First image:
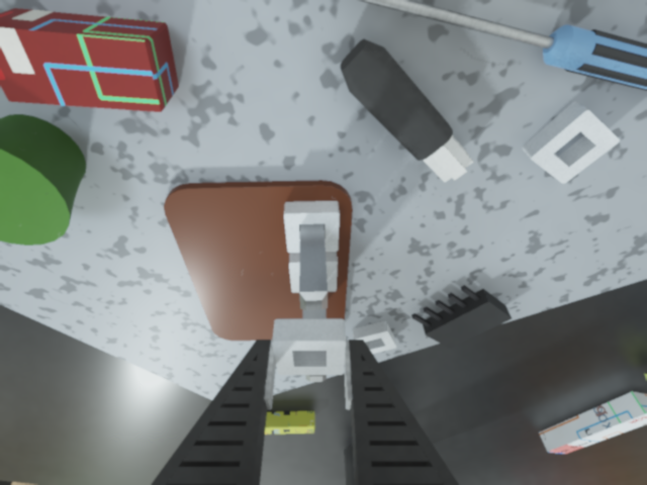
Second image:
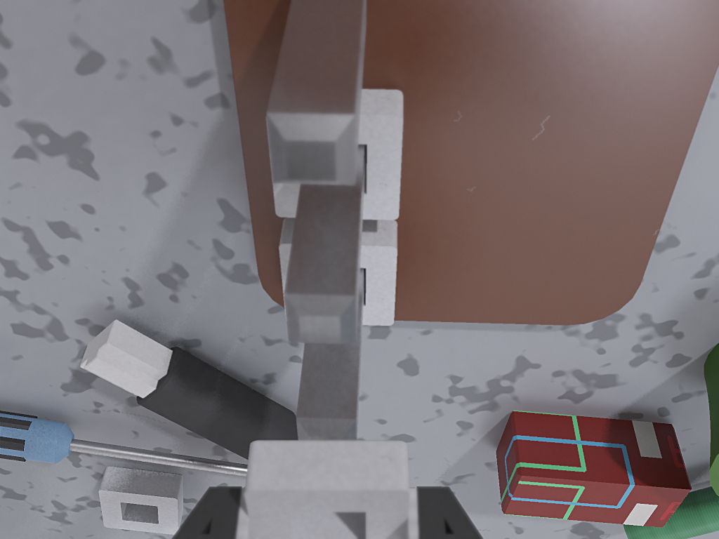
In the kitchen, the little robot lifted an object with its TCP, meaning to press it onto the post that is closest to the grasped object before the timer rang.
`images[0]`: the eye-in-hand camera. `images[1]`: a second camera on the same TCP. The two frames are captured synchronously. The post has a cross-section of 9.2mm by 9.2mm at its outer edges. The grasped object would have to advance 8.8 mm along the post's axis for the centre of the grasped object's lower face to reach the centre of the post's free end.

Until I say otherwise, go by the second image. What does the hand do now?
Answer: Swing the object's back end 2° left, pivoting on its leading end. Move the object 1.0 mm left and 4.9 mm farther from the camera. Then guide it straight on.
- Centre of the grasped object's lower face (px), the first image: (310, 337)
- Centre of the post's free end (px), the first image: (313, 305)
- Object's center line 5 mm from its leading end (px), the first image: (310, 351)
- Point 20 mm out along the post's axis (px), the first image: (315, 362)
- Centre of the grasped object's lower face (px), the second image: (330, 480)
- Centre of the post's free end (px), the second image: (326, 446)
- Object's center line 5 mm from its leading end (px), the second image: (329, 513)
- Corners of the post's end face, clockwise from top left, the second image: (308, 436), (343, 437), (343, 456), (310, 455)
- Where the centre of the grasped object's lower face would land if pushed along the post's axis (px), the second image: (334, 428)
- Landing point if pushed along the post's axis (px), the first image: (310, 313)
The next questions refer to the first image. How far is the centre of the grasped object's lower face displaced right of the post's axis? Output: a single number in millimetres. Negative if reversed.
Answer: -1.3
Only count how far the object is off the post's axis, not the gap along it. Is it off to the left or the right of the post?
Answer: left
